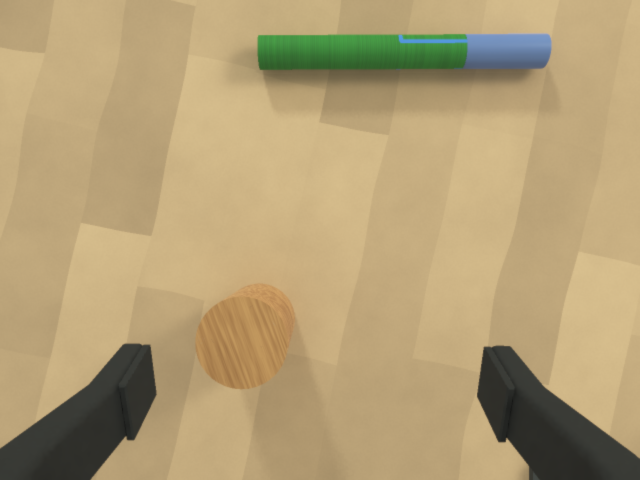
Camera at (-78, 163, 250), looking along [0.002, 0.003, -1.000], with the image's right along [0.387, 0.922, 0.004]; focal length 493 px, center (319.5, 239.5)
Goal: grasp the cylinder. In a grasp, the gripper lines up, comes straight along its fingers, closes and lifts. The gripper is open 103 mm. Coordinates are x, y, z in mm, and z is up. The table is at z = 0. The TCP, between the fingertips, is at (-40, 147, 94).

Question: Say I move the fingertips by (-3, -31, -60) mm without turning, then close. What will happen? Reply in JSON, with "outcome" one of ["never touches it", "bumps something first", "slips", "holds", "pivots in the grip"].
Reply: {"outcome": "holds"}
